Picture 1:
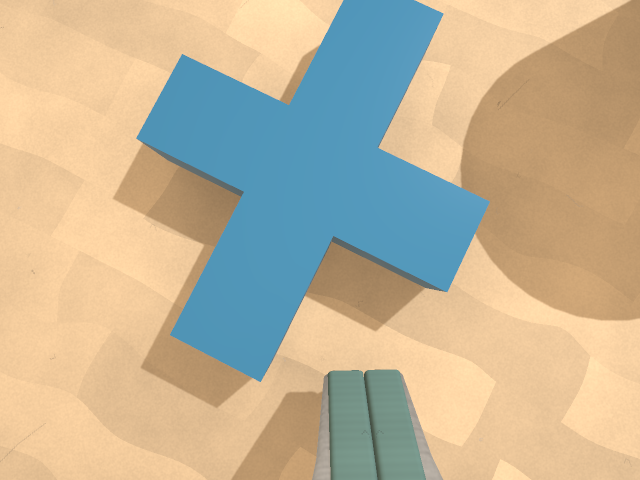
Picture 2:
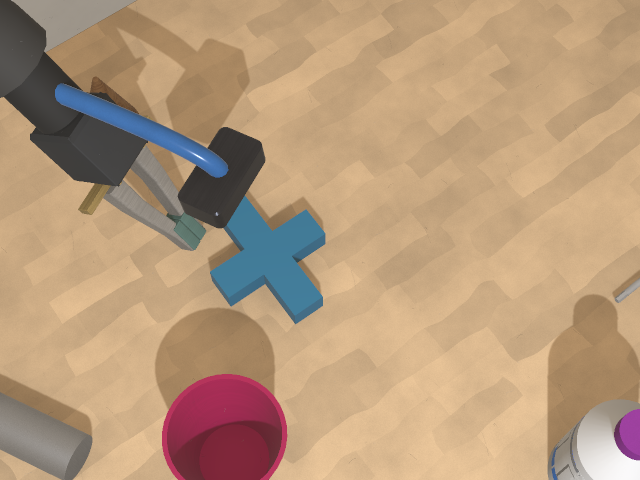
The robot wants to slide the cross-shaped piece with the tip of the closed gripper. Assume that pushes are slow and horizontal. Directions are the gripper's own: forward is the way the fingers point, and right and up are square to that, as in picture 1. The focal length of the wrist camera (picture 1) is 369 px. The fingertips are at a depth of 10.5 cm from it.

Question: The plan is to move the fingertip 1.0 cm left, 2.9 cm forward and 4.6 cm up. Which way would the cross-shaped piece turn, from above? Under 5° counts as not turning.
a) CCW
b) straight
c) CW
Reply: b
